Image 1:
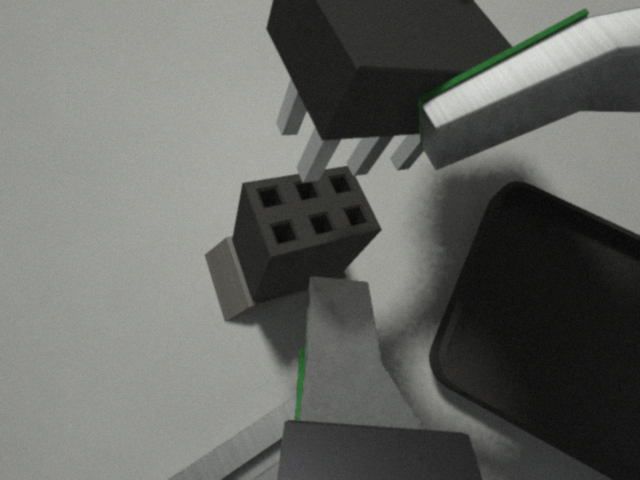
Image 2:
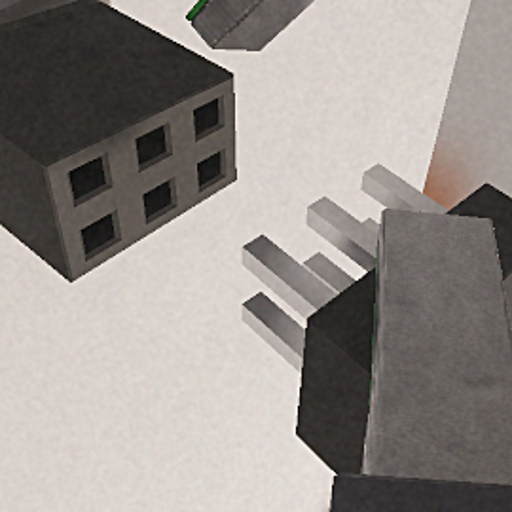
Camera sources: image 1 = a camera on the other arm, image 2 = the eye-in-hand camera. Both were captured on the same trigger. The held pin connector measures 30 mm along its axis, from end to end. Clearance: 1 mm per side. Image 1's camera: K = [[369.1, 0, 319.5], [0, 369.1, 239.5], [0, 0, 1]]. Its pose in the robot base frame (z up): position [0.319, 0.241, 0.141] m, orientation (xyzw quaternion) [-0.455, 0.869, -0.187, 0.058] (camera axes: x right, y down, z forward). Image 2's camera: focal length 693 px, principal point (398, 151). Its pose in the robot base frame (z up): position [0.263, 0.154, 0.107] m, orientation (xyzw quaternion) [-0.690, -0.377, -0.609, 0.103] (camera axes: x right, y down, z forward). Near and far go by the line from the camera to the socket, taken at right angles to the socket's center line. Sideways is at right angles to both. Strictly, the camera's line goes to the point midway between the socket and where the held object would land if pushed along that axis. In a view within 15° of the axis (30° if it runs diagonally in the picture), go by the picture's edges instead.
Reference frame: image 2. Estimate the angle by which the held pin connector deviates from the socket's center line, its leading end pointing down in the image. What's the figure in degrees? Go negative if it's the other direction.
-5
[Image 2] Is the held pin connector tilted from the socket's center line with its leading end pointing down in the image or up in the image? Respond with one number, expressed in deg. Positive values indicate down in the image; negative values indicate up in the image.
-5
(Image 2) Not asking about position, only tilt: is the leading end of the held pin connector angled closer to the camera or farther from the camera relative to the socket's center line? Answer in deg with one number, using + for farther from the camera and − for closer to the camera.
+1
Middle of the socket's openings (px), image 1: (314, 206)
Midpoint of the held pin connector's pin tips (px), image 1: (345, 147)
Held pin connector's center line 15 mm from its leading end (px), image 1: (377, 92)
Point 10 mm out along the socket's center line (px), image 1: (324, 187)
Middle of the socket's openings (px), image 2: (157, 174)
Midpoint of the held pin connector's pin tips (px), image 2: (312, 238)
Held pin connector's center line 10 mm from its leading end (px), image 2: (359, 275)
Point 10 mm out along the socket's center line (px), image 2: (197, 201)
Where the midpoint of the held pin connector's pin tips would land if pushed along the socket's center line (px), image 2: (173, 149)
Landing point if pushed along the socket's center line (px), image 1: (307, 218)
